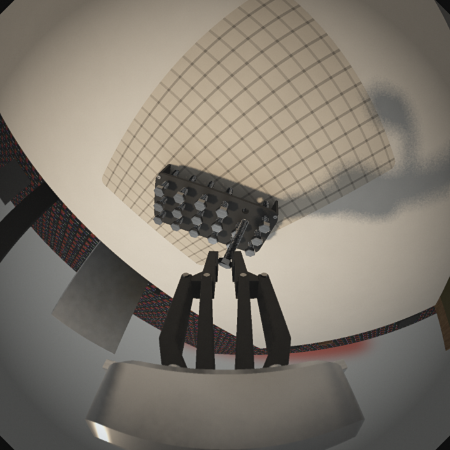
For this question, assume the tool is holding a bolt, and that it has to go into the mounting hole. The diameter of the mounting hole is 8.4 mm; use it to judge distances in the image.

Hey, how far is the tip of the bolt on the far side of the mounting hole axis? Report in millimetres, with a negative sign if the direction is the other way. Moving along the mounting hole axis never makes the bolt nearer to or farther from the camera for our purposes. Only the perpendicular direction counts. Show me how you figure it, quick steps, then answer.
Tip at [245, 221], mounting hole at [245, 211]
Gap along the axis ≈ 27.6 mm
Pushed straight in, it lands at [248, 206]
Its miss has a component of 5.3 px toward the camera
Scale that way ≈ 0.69 px/mm
Offset = 5.3 / 0.69 = 7.7 mm
Answer: -7.7
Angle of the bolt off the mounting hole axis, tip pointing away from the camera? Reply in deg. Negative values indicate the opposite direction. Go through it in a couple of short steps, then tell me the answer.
If it were straight, the bolt would be seen about 40° from end-on
It's seen about 59° from end-on
Its back end leans 59 - 40 = 19° away from the camera, so its tip points toward the camera
Answer: -19
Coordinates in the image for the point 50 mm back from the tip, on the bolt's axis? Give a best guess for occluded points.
[225, 262]
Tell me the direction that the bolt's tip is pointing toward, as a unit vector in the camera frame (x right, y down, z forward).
[0.42, -0.78, 0.46]
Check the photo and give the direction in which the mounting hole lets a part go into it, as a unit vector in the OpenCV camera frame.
[0.20, -0.64, 0.74]
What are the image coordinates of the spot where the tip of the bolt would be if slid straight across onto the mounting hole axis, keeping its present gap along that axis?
[242, 226]
